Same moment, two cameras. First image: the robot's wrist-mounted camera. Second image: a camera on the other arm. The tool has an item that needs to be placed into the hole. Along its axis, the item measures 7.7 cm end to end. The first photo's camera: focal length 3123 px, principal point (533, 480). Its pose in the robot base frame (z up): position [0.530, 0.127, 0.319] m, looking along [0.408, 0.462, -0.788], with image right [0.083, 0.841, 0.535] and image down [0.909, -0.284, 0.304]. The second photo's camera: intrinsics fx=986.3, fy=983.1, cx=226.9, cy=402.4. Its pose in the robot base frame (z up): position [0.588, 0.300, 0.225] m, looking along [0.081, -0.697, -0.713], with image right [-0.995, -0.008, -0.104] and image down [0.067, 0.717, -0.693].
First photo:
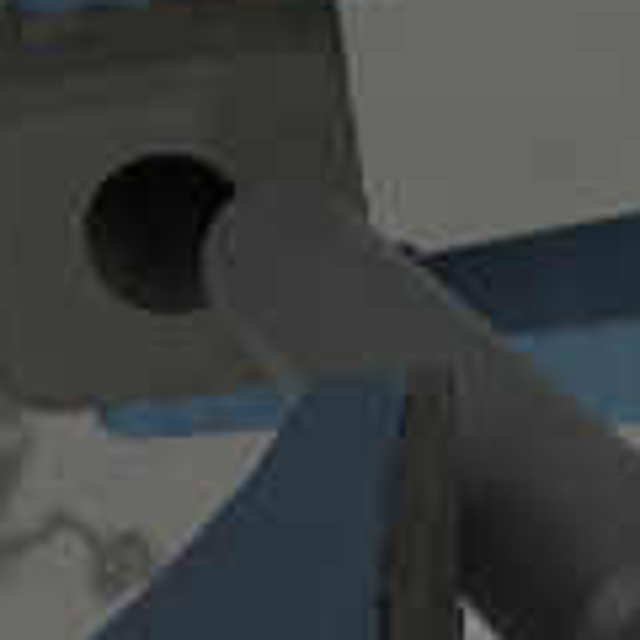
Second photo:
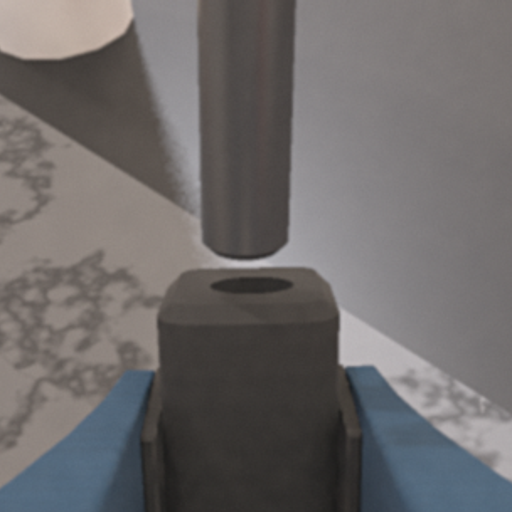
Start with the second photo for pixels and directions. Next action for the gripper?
Tilt the item's tail end 12° further from the camera, pivoting on its tip. Move the item 1 mm to the right and 7 mm further from the camera. Then slide it straight in.
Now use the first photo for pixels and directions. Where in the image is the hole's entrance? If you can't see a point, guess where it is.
(168, 235)
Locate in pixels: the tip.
(280, 256)
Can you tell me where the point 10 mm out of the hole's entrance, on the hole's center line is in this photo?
(164, 279)
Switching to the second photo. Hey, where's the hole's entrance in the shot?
(252, 285)
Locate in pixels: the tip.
(244, 247)
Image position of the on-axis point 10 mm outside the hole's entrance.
(250, 204)
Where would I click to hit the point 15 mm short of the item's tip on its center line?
(245, 119)
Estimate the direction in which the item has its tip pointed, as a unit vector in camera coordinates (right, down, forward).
[0.00, 0.86, 0.51]
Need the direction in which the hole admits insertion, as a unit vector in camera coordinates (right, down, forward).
[0.03, 0.95, 0.32]
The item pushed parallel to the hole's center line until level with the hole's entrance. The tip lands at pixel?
(245, 297)
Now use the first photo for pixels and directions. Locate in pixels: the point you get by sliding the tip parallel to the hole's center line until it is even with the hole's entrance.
(279, 230)
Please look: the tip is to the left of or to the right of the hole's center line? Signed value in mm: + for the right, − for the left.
7
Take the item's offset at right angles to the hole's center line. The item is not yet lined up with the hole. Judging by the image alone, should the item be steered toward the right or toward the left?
Toward the left
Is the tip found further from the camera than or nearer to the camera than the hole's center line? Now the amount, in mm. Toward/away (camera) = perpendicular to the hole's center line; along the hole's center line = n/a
1 mm nearer
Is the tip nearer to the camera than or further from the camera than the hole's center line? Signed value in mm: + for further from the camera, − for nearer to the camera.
-1
